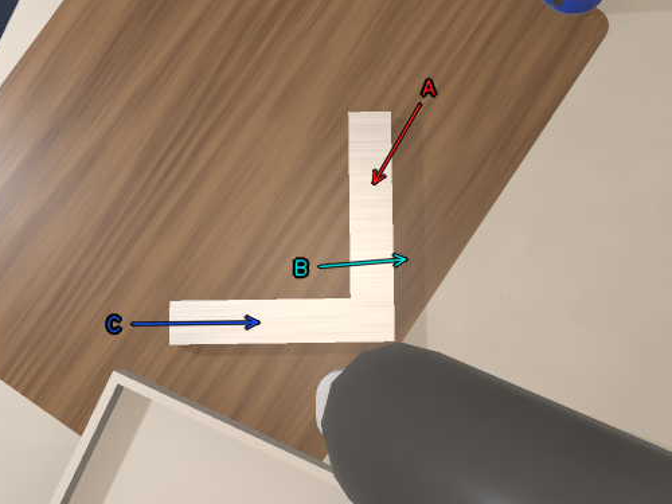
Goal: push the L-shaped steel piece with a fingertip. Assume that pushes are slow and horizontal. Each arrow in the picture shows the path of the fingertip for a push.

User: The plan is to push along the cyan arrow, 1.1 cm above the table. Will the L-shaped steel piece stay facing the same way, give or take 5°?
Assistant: Yes.

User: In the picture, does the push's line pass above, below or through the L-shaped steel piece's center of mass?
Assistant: Through it

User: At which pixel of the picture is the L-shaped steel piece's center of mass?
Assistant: (323, 267)

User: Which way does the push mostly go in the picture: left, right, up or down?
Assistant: right

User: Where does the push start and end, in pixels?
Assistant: From (319, 266) to (405, 259)
